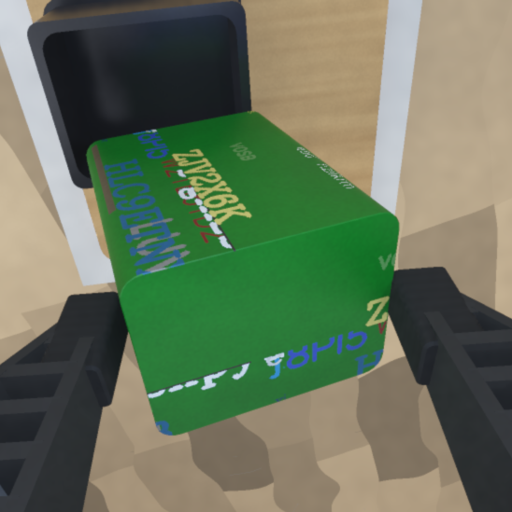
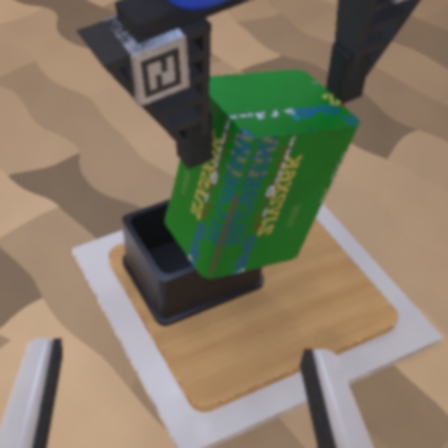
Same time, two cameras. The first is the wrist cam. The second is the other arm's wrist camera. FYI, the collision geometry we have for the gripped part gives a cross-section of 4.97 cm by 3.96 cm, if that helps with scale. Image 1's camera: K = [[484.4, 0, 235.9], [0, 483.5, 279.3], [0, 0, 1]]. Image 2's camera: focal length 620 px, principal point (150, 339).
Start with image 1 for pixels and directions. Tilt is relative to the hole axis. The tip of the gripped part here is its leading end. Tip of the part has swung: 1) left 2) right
1

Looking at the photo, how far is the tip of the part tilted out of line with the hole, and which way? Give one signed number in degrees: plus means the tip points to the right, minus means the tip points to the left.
-13°

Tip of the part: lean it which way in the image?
Right

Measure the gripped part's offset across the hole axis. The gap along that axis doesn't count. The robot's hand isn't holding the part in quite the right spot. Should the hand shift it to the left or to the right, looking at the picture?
It should shift it to the left.

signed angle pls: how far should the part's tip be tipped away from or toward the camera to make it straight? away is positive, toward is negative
-3°

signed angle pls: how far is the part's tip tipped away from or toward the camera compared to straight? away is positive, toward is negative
+3°

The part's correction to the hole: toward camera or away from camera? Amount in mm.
Toward camera, 21 mm.

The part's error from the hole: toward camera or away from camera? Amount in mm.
Away from camera, 21 mm.

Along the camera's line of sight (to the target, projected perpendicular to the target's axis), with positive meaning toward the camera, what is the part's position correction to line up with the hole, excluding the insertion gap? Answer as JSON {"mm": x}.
{"mm": 21}
